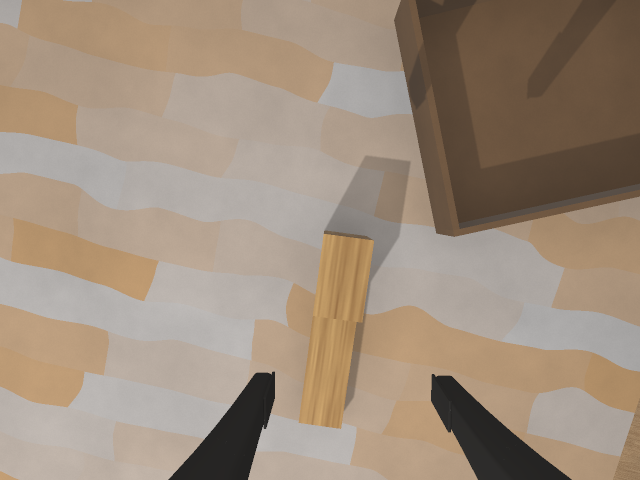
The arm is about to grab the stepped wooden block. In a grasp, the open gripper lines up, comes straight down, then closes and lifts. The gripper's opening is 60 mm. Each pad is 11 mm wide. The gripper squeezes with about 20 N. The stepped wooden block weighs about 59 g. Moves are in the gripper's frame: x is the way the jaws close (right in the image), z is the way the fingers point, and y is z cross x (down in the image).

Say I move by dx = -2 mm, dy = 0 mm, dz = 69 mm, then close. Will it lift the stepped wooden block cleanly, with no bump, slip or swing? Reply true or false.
false

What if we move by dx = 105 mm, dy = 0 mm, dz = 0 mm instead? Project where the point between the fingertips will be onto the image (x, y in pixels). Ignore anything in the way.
(631, 390)

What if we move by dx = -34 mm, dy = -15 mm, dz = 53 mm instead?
(283, 307)

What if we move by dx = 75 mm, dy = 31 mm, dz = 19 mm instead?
(517, 434)

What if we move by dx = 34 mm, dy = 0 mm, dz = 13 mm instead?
(430, 371)

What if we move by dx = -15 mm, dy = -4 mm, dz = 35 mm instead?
(316, 340)

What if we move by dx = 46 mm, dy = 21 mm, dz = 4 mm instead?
(468, 435)

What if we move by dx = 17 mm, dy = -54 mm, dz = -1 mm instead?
(400, 247)
